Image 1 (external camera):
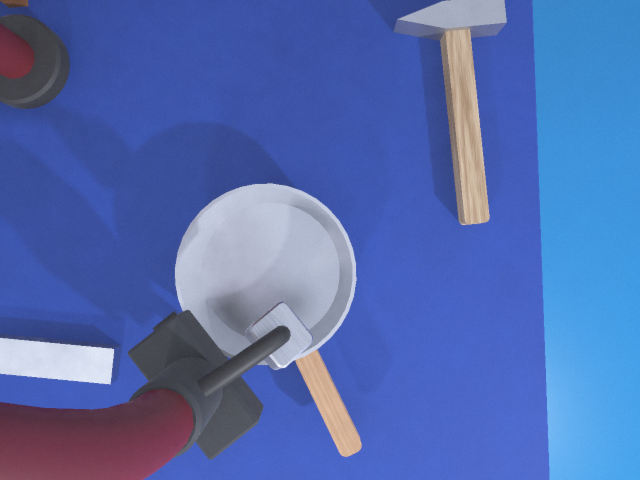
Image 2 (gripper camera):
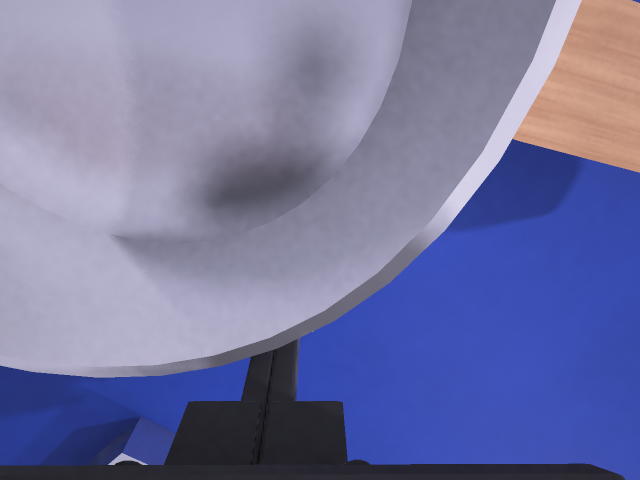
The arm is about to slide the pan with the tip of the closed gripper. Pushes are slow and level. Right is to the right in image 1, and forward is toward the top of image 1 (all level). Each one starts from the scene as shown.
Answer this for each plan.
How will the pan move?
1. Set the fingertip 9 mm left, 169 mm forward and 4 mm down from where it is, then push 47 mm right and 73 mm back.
It slides along with almost no turn.
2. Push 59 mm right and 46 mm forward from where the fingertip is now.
It slides, and turns counterclockwise by about 15° (seen from above).
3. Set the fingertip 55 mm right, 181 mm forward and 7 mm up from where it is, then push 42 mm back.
It slides along with almost no turn.
